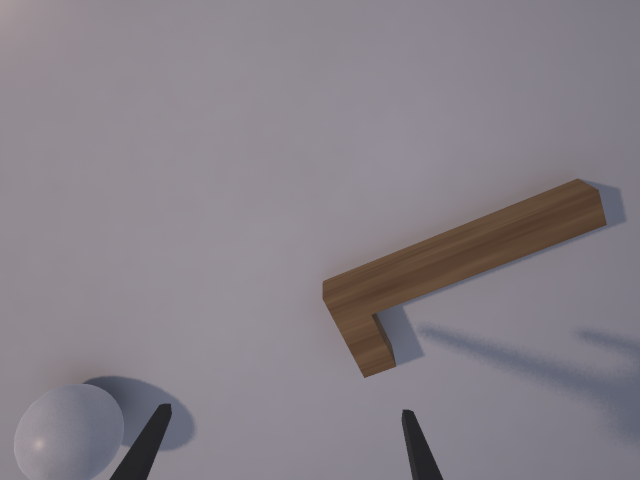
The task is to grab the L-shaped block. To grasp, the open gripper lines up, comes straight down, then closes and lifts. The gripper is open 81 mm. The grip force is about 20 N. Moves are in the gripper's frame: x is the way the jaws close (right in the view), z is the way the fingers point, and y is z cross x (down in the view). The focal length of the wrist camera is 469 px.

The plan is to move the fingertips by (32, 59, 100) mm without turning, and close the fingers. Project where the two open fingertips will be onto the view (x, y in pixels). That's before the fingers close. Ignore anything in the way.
(284, 365) and (420, 369)

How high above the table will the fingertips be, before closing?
8 mm

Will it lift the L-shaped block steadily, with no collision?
No.

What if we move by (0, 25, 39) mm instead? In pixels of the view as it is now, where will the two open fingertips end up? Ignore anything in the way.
(203, 389) and (383, 394)

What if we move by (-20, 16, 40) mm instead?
(158, 369) and (340, 374)

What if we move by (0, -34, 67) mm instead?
(208, 242) and (386, 247)
